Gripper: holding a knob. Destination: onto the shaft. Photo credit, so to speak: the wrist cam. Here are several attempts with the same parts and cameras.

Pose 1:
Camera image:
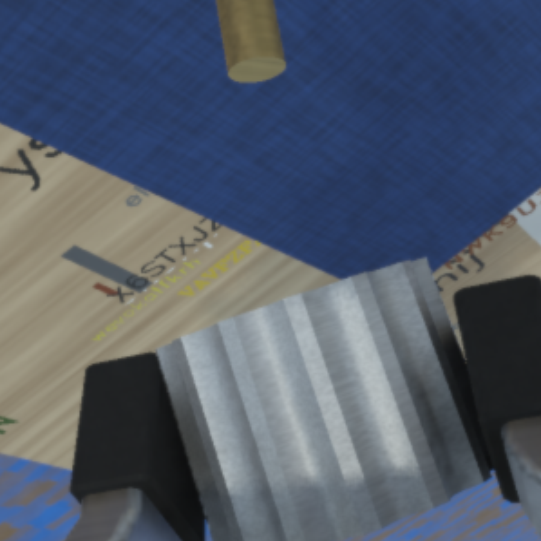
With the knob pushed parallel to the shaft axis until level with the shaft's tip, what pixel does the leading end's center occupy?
(247,56)

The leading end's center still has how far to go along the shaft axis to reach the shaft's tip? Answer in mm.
33.2 mm

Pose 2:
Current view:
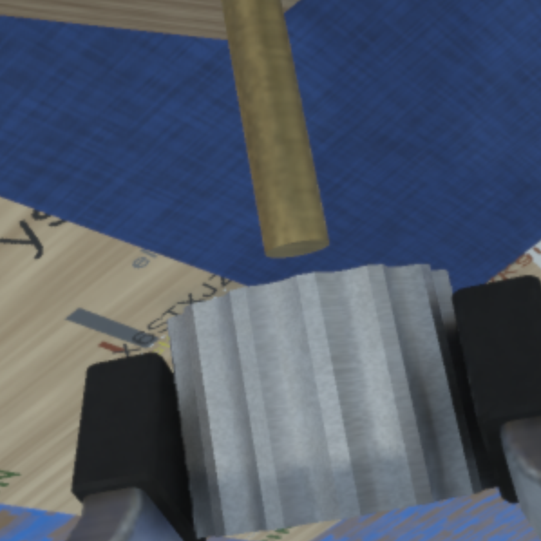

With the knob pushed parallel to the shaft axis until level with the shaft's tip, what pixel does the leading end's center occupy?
(297,249)

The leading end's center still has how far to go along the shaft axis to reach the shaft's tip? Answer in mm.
6.4 mm

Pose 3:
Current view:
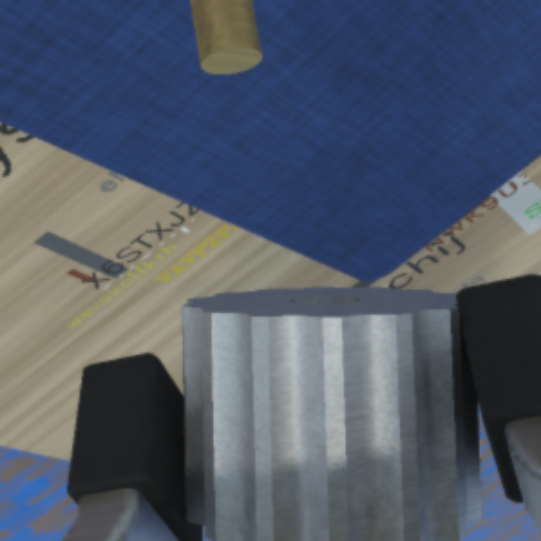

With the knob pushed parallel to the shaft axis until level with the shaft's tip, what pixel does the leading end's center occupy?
(278,55)

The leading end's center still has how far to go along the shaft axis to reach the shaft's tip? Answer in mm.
31.8 mm

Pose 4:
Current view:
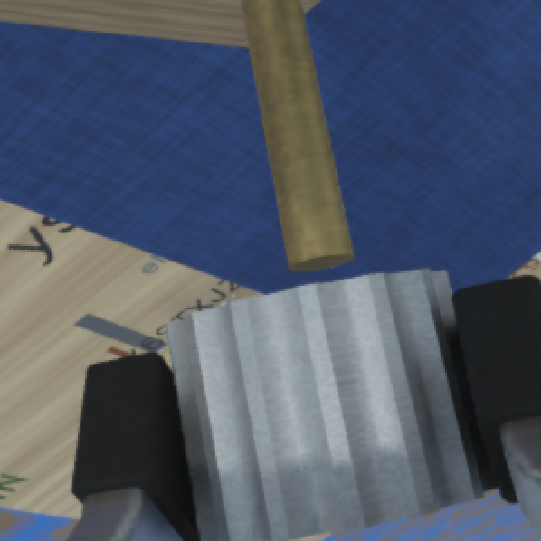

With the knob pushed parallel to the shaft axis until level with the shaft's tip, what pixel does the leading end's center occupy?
(299,266)

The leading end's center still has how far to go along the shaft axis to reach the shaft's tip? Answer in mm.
4.2 mm

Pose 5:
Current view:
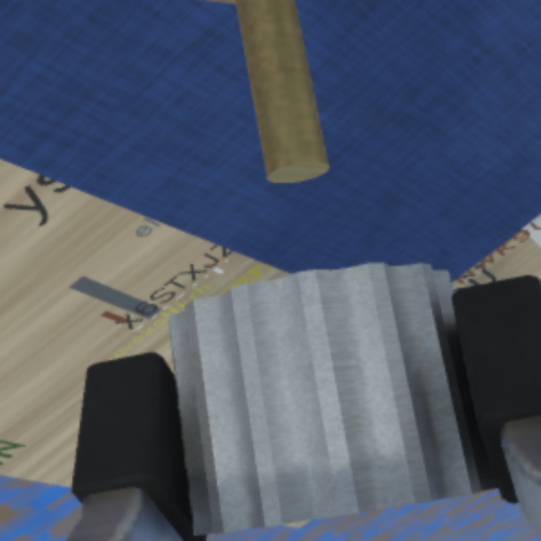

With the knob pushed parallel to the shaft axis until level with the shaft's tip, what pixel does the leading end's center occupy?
(284,171)

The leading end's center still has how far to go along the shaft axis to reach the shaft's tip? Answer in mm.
16.3 mm

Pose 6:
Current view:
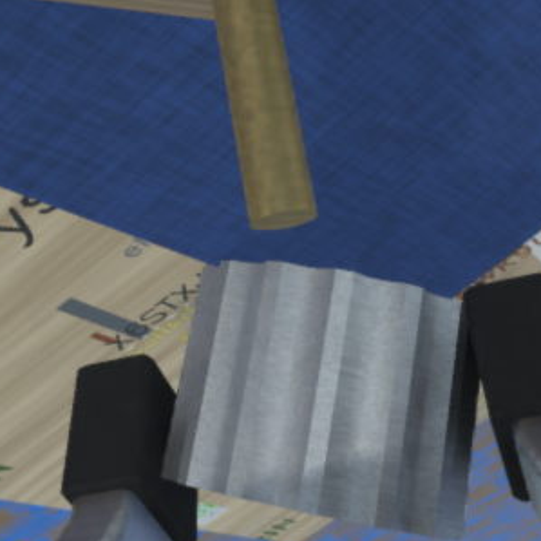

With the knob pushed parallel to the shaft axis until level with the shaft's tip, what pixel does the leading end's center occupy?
(326,224)

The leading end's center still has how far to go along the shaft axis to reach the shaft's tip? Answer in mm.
9.1 mm

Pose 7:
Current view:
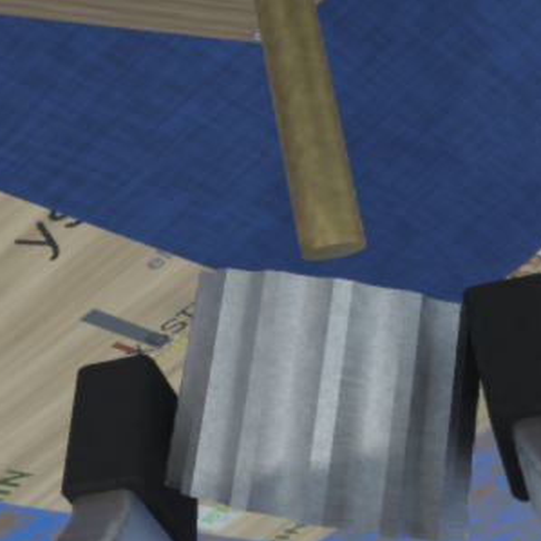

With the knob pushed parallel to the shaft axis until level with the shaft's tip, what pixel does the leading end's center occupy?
(330,249)

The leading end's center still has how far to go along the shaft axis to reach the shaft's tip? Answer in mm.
5.8 mm

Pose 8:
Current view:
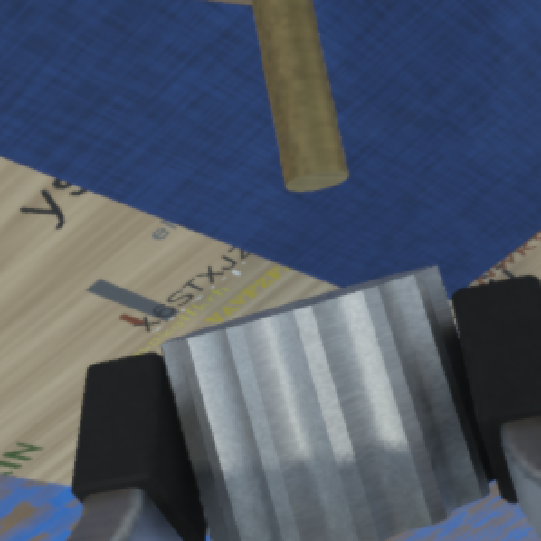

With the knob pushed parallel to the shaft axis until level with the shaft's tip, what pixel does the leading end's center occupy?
(276,186)

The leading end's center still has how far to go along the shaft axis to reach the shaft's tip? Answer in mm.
14.7 mm
